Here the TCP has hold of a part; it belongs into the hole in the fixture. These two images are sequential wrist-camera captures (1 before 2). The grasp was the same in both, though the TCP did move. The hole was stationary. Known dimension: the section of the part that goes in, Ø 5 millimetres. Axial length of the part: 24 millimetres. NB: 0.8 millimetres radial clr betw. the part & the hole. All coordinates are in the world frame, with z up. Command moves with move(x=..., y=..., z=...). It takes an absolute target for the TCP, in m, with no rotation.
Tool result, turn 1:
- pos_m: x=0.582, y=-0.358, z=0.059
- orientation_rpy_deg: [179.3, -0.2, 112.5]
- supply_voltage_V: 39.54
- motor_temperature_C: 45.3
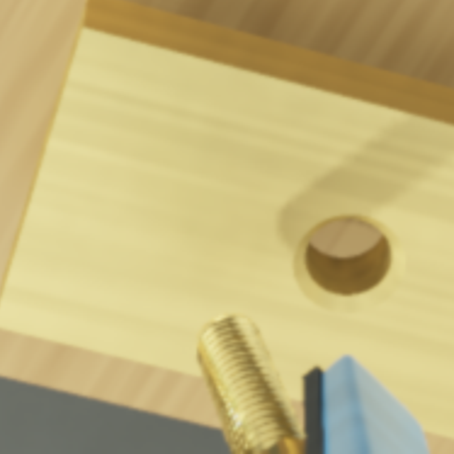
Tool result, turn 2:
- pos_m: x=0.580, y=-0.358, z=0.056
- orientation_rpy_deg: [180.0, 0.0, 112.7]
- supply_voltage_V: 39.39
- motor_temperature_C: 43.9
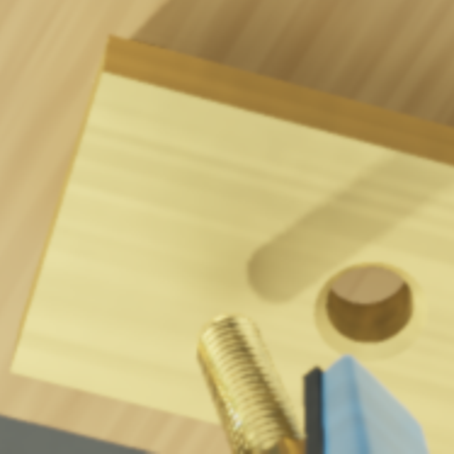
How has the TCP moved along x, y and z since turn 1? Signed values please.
x=-0.002, y=0.000, z=-0.003
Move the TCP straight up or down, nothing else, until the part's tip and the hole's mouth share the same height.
move(x=0.580, y=-0.358, z=0.052)
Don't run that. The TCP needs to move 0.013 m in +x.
move(x=0.593, y=-0.358, z=0.056)
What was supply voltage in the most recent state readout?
39.39 V
